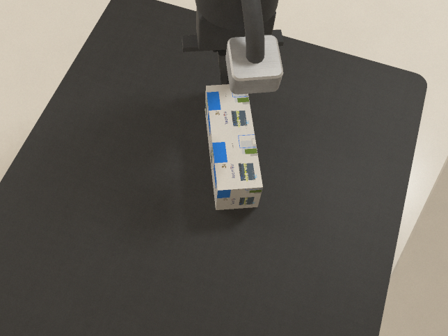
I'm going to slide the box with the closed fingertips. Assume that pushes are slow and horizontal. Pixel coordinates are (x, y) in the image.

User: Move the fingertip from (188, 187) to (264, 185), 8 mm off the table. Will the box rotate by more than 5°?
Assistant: Yes.
